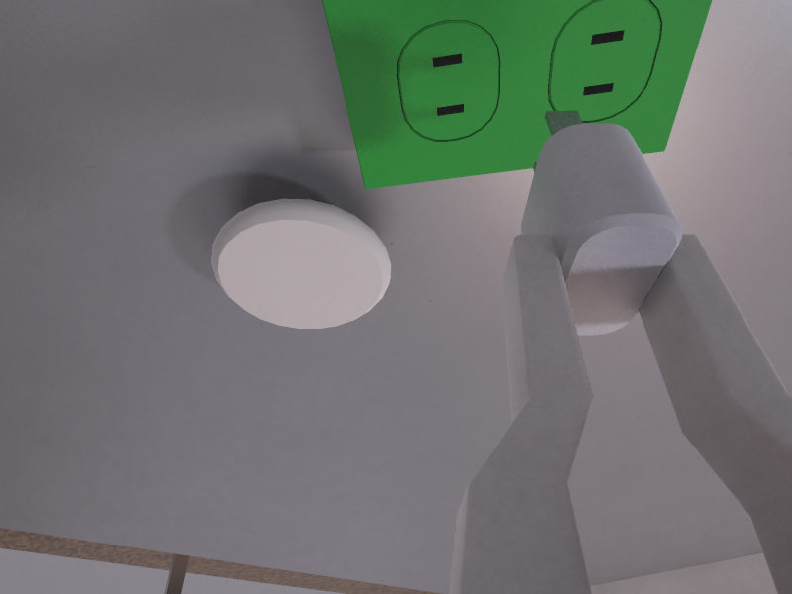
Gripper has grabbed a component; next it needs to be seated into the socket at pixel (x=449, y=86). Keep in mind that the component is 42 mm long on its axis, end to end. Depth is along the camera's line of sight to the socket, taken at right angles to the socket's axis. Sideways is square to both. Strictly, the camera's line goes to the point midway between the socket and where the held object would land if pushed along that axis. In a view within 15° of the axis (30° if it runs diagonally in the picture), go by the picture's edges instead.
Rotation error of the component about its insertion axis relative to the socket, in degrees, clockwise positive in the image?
+8
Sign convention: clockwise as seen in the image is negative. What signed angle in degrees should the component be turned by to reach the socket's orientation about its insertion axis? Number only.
8
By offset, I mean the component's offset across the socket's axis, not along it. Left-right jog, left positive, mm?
19.1 mm
